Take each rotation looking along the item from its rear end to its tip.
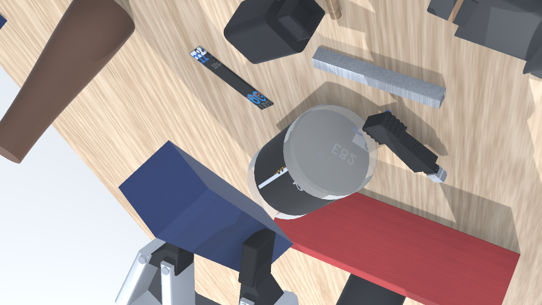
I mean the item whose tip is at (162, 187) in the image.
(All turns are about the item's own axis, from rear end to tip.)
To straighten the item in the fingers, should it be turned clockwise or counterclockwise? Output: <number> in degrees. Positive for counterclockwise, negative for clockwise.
-25.7

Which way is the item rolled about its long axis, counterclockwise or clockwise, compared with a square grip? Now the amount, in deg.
counterclockwise, 25.7°

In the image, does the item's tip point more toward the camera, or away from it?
toward
